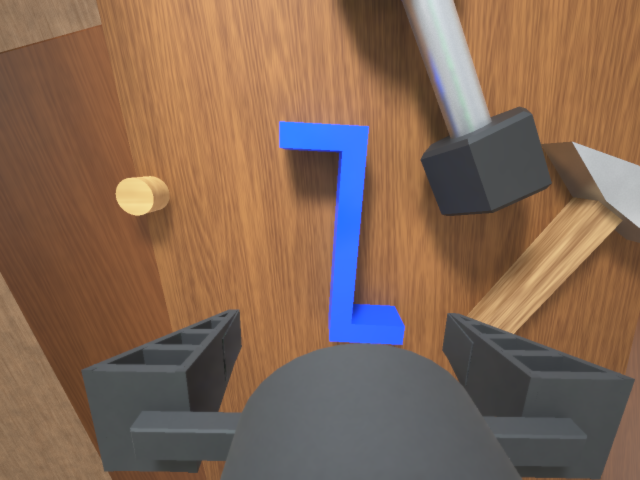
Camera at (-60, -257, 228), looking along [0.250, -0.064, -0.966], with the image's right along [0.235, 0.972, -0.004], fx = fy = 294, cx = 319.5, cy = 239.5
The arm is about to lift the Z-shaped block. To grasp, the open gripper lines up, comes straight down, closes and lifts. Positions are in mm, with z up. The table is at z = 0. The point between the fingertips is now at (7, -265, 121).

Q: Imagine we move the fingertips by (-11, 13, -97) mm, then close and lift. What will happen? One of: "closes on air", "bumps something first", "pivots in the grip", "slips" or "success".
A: success

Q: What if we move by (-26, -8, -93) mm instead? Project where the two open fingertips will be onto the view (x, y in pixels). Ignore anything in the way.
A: (254, 225) and (374, 227)

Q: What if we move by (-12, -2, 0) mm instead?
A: (227, 304) and (435, 307)
